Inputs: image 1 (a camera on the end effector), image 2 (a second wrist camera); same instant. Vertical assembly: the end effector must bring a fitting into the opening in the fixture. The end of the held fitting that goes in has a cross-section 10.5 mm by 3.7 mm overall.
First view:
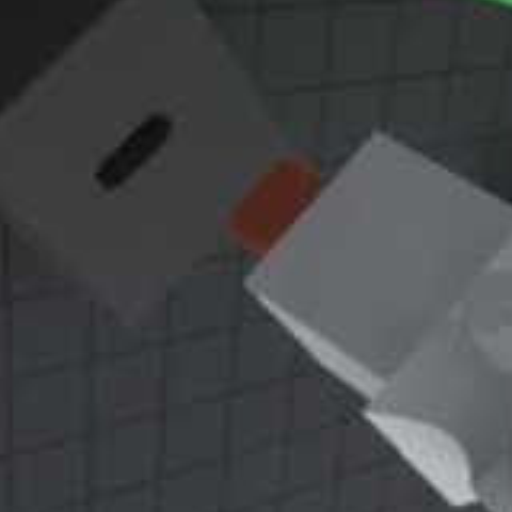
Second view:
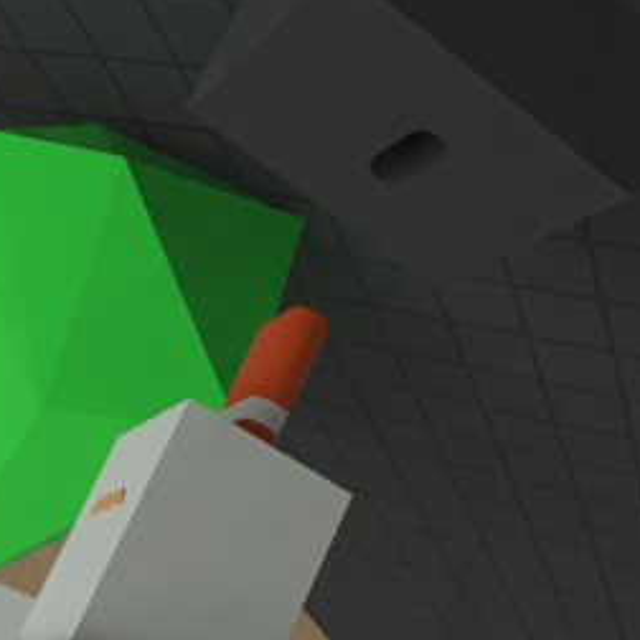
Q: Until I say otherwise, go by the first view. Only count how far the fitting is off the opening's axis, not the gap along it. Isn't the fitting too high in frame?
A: Yes
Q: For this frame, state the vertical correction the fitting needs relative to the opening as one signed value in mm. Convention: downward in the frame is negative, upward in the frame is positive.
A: -4 mm
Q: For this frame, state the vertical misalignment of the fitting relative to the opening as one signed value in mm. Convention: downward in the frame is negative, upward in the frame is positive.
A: +4 mm
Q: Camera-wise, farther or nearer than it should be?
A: Farther
